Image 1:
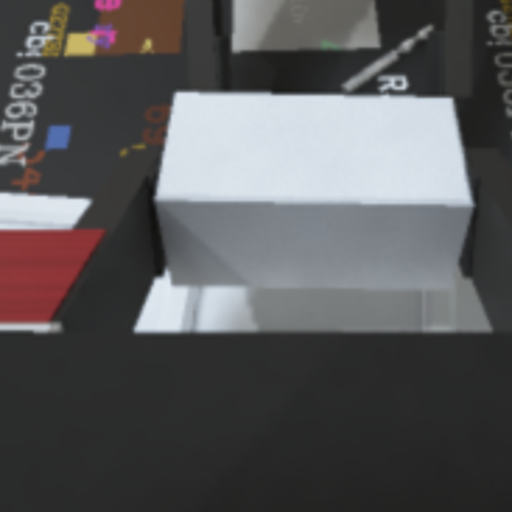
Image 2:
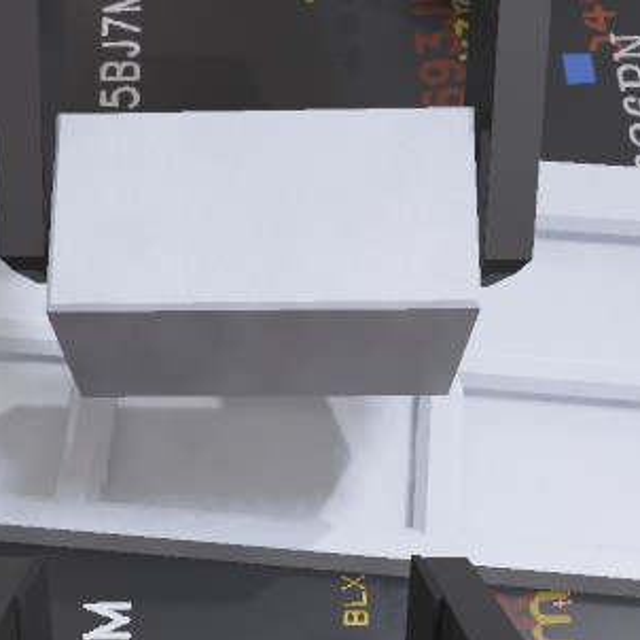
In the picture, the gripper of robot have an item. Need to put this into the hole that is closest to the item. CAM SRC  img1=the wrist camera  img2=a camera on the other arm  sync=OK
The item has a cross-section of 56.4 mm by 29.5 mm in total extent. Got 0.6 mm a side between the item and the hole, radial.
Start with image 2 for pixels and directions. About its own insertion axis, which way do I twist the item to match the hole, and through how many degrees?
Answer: Clockwise, through 5 degrees.

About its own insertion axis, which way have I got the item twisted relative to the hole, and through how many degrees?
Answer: Counterclockwise, through 5 degrees.

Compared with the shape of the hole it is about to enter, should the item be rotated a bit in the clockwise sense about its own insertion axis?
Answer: Yes

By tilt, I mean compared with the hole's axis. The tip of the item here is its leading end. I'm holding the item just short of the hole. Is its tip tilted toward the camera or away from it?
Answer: Away from the camera.

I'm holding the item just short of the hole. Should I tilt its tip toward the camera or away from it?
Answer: Toward the camera.

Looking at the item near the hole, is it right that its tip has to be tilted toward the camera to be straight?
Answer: Yes

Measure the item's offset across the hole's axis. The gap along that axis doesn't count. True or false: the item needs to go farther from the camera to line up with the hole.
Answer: False

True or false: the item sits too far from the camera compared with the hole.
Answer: True
